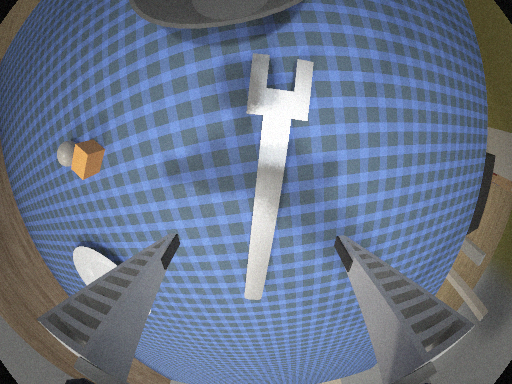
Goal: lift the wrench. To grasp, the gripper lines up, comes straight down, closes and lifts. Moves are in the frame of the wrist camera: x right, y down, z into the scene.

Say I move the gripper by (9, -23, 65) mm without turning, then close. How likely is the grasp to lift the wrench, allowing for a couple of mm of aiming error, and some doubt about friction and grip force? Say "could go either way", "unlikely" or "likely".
could go either way

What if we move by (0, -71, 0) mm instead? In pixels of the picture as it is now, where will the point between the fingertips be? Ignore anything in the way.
(257, 118)

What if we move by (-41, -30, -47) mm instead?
(141, 187)
